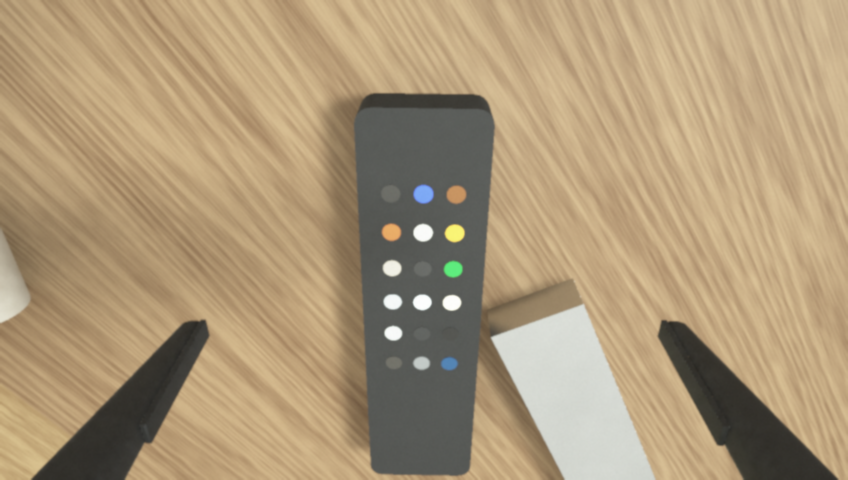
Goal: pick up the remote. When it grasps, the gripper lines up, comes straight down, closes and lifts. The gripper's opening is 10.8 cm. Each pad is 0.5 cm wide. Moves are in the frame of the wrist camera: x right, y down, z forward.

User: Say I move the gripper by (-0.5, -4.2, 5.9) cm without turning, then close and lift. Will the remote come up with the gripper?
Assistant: No.

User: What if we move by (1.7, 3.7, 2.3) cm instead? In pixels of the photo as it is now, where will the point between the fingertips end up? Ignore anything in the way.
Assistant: (491, 447)

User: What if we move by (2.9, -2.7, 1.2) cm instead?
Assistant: (543, 215)

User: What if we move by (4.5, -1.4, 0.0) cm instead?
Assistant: (618, 267)

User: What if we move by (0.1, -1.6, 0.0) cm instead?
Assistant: (436, 262)

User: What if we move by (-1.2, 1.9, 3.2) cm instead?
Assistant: (389, 375)

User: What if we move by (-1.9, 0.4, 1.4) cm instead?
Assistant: (357, 333)

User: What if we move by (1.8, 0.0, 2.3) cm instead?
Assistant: (497, 314)
